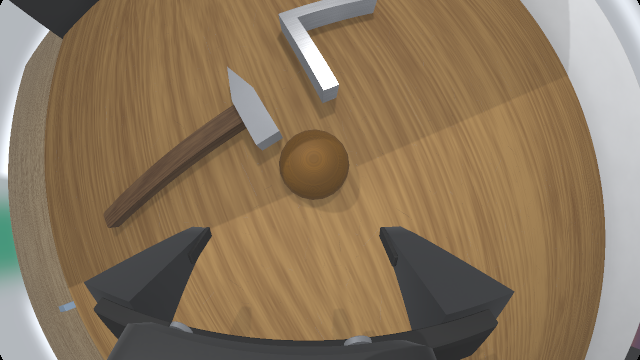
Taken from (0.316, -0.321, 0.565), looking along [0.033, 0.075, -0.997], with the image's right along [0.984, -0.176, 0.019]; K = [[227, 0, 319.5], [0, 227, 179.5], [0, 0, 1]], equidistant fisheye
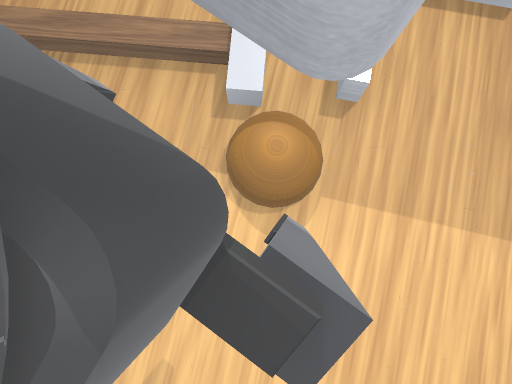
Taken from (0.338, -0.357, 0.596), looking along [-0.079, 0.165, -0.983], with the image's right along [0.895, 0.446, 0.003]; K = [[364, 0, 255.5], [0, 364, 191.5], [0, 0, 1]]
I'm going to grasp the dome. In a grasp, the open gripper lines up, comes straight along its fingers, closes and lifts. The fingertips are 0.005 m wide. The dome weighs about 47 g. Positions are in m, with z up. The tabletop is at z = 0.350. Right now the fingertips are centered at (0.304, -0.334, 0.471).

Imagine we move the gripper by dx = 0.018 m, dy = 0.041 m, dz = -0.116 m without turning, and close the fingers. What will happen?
It's held firmly, and lifts cleanly.

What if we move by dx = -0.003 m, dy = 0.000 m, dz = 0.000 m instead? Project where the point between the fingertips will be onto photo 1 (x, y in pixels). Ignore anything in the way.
(285, 234)

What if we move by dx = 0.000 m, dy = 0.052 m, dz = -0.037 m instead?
(284, 137)
